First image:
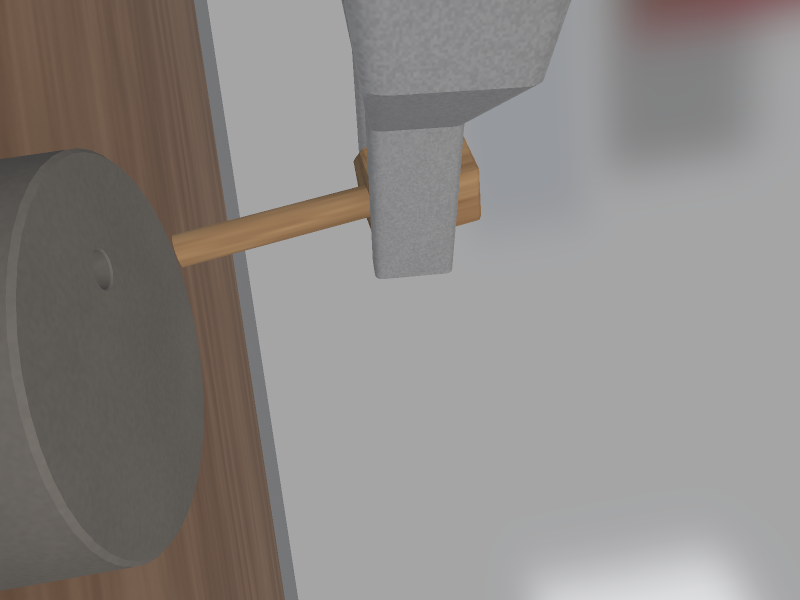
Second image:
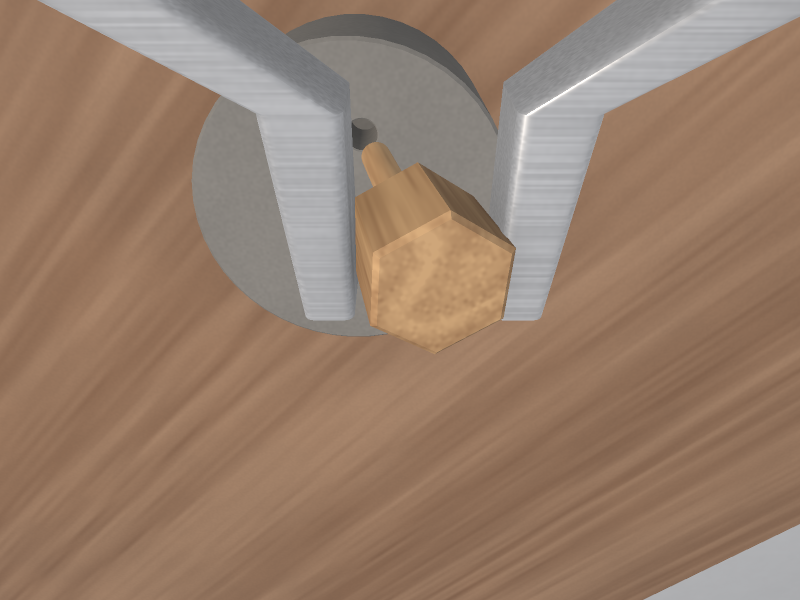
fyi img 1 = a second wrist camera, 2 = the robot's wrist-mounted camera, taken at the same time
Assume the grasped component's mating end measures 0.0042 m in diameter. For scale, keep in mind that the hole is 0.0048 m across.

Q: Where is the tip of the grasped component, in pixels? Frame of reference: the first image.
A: (177, 251)

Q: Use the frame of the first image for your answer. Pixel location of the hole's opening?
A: (102, 269)

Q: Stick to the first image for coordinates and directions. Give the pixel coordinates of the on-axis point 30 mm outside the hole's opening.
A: (350, 231)

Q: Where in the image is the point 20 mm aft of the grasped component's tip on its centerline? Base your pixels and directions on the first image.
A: (332, 210)

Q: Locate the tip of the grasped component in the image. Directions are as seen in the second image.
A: (376, 156)

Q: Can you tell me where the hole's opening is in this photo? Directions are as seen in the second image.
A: (361, 135)

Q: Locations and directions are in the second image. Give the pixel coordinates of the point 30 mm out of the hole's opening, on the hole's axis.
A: (351, 216)

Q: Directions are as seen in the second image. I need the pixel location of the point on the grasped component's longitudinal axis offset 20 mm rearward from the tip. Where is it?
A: (403, 210)

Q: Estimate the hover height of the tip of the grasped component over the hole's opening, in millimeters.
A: 8.5

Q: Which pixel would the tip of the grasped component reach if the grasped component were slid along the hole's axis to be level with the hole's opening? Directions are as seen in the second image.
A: (377, 138)

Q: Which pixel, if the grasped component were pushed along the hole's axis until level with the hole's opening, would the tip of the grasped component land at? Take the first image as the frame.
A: (109, 261)

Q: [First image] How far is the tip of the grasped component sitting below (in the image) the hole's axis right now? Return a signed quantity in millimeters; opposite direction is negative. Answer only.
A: -0.8

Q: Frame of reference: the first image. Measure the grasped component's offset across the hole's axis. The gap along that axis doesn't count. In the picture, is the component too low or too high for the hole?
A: It's too high in the picture.

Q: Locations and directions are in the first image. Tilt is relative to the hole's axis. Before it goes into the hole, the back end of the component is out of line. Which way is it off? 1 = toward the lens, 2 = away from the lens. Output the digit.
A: 2

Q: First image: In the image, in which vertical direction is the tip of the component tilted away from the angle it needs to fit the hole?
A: Down

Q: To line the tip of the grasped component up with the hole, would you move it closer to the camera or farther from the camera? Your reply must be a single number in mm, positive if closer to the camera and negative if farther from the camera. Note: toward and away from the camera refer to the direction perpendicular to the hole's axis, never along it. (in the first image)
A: 2.3

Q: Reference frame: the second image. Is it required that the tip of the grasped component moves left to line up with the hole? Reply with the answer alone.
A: yes

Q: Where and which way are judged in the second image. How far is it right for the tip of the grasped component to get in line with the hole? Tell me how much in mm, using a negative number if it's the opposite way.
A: -2.4
